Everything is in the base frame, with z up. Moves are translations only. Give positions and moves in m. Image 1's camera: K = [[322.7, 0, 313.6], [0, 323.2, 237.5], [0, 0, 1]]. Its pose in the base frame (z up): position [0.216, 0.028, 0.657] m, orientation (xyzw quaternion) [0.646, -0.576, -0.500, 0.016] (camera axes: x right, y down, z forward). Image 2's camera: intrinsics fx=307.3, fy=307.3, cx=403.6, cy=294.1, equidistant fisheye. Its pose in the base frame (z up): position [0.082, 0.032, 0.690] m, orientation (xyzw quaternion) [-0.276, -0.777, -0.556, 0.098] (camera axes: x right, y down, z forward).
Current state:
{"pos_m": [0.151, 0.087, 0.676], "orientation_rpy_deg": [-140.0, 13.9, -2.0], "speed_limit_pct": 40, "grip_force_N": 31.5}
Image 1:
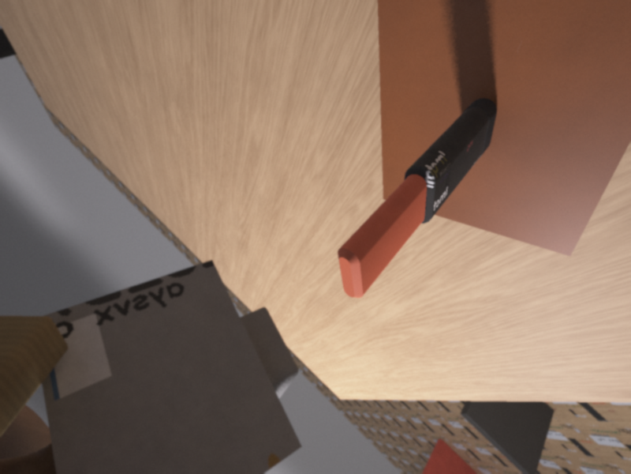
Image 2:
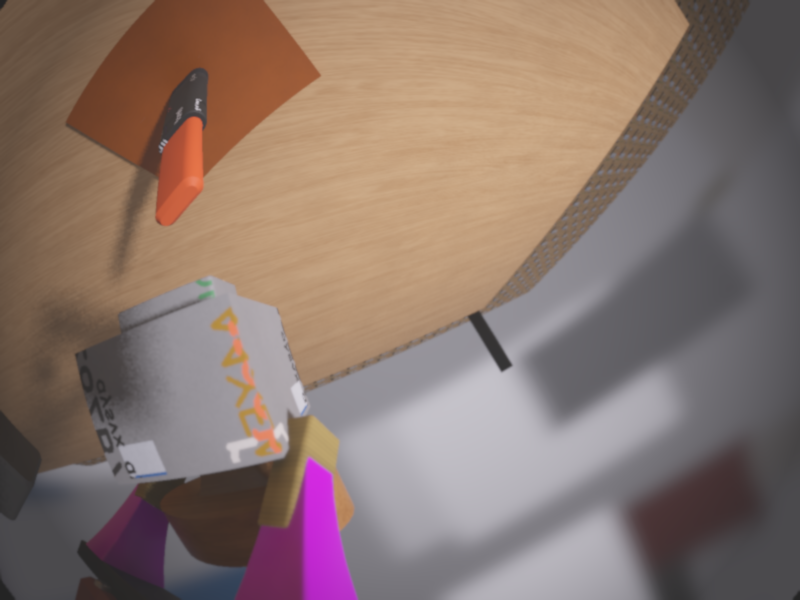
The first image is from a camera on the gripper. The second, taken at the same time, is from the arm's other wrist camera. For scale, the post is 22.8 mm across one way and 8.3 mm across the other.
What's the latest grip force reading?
31.5 N

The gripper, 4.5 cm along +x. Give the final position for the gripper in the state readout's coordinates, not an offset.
[0.196, 0.087, 0.676]

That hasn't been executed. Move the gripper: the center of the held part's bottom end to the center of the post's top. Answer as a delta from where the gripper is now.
[-0.003, 0.001, -0.034]
